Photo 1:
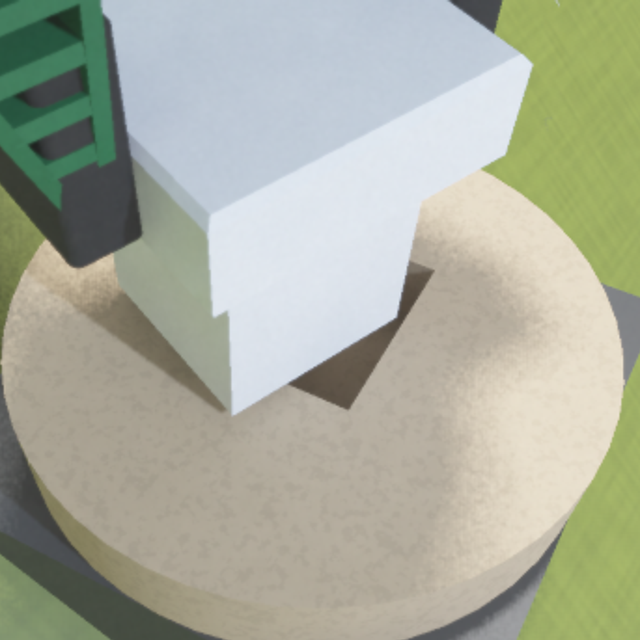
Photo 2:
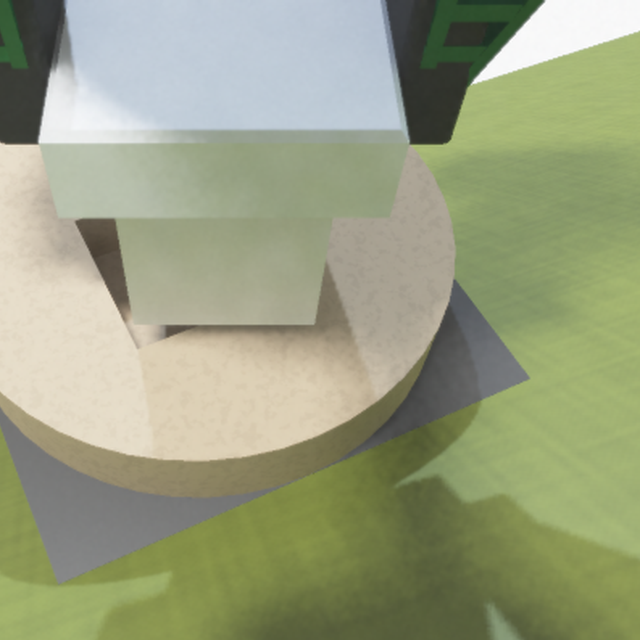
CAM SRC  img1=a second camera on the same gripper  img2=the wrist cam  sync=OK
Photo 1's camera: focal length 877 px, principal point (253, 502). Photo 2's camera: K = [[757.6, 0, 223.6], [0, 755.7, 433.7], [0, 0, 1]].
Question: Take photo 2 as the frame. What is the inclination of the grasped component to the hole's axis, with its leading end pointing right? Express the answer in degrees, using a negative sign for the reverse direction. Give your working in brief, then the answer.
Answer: Leading end at (224, 255)
30 mm back along its center line: (224, 103)
If it were straight, that would be at (221, 107)
The difference has a component of 3.0 px right
At about 7.44 px/mm, that's 3.0 / 7.44 = 0.4 mm
Its back end leans asin(0.4 / 30) = 1° that way, so its leading end points left
Answer: -1
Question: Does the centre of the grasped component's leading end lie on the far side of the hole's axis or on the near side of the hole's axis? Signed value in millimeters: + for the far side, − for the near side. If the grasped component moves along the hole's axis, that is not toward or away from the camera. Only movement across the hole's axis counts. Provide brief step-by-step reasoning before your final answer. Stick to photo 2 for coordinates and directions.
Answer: Photo 2: leading end at (224, 255), hole at (185, 252)
Photo 1: leading end at (255, 300), hole at (301, 299)
Let g be the gap along the axis, d the offset away from photo 2's camera, and s the offset to the right in photo 2
s ≈ 6.6 mm
In photo 2 it looks -1.0 mm out along the axis: 0.65 g + 0.76 d - 0.03 s = -1.0
In photo 1 it looks -0.5 mm out along the axis: 0.69 g - 0.53 d - 0.5 s = -0.5
Solving: g = 2.0 mm, d = -2.7 mm
Answer: -2.7
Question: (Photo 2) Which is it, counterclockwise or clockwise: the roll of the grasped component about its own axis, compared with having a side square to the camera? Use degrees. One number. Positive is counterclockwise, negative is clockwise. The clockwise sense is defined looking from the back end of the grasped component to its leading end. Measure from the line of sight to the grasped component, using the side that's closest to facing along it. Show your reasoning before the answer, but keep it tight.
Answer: Across its leading end, its midline runs from (138, 255) to (309, 255)
Square to the camera, that would run from (138, 255) to (309, 255)
So it's rolled about 0°
Answer: 0
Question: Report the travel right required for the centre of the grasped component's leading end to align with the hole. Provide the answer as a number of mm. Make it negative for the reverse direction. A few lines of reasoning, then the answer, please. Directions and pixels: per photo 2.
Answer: Leading end at (224, 255), hole at (185, 252)
Gap along the axis ≈ 1.9 mm
Pushed straight in, it lands at (224, 263)
Its miss has a component of 38.0 px right
Scale that way ≈ 5.8 px/mm
Offset = 38.0 / 5.8 = 6.6 mm
Answer: -6.6
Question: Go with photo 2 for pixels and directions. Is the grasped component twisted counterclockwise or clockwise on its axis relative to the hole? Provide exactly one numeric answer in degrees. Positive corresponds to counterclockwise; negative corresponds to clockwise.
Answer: -25
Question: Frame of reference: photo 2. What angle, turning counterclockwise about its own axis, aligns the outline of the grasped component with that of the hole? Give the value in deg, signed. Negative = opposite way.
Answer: 25
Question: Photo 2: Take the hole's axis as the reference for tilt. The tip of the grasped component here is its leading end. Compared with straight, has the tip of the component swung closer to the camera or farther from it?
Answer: closer
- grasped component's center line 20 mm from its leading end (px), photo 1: (256, 192)
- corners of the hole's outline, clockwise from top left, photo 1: (261, 204), (435, 270), (348, 410), (162, 330)
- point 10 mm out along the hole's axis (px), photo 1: (304, 249)
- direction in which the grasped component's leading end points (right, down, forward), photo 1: [0.00, 0.48, 0.88]
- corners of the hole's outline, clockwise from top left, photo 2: (74, 221), (227, 167), (302, 285), (137, 349)
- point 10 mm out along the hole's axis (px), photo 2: (182, 211)
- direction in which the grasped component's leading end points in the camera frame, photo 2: [0.00, 0.48, 0.88]
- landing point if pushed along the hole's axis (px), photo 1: (255, 309)
